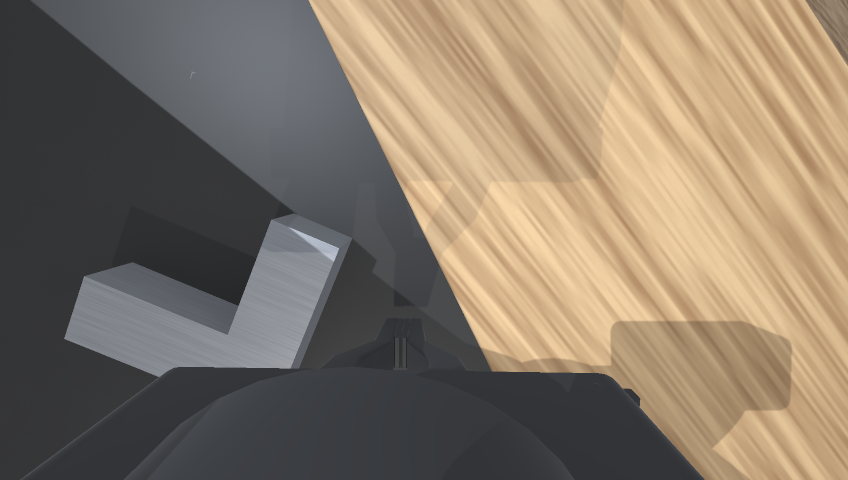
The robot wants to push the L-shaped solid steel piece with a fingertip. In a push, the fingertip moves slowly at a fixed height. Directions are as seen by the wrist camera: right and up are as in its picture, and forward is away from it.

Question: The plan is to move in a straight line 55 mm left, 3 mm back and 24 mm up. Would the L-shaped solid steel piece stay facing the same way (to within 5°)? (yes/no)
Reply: no
